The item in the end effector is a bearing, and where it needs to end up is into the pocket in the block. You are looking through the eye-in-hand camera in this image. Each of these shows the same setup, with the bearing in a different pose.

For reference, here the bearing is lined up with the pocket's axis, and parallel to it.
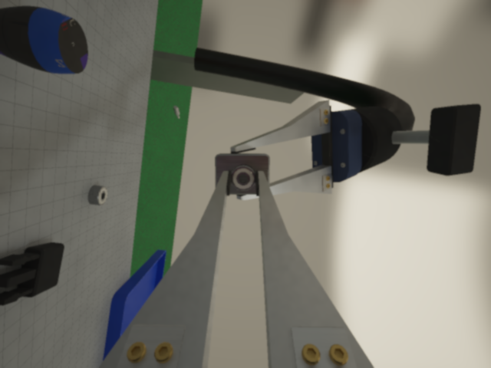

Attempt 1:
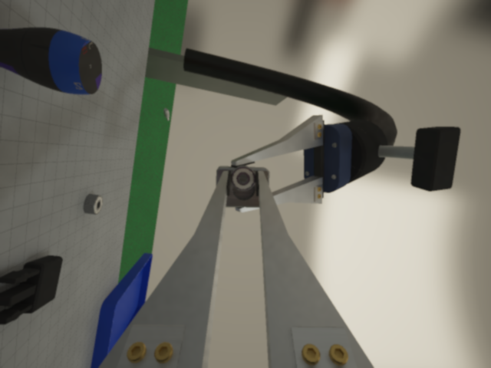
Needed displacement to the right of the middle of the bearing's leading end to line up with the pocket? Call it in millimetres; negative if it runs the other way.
1.0
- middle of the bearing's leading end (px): (243, 177)
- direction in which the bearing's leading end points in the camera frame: [0.01, -0.17, 0.99]

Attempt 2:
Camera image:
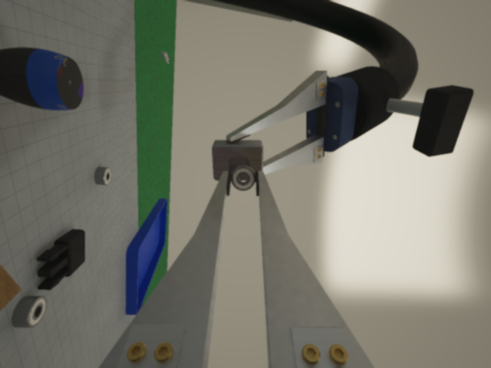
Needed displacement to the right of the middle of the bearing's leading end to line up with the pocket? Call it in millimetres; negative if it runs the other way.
-3.4
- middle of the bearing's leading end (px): (243, 177)
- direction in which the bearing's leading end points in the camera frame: [0.01, -0.17, 0.99]
